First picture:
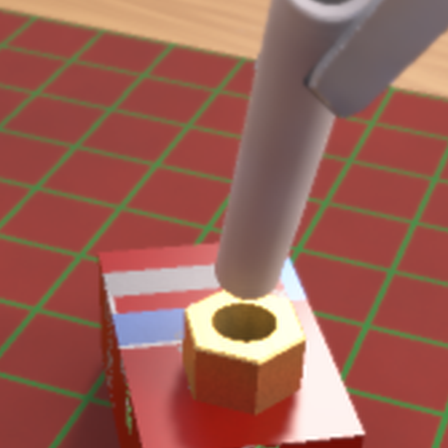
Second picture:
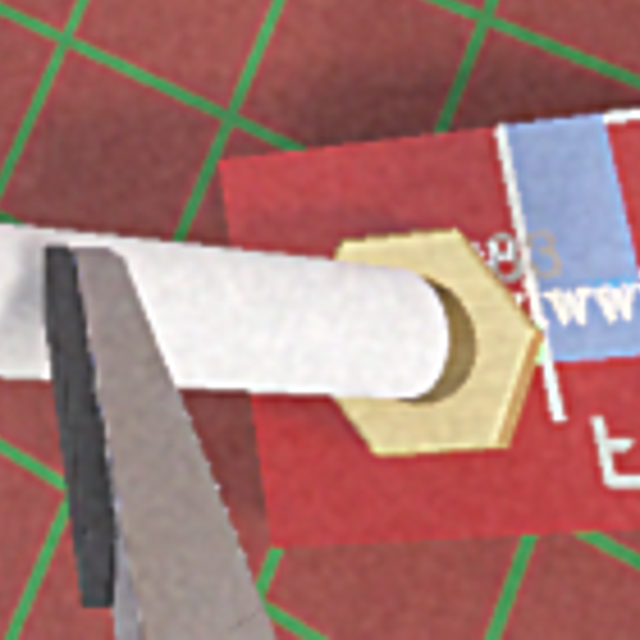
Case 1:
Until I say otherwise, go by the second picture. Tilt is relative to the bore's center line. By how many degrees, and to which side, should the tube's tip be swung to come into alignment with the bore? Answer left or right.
32 degrees, left
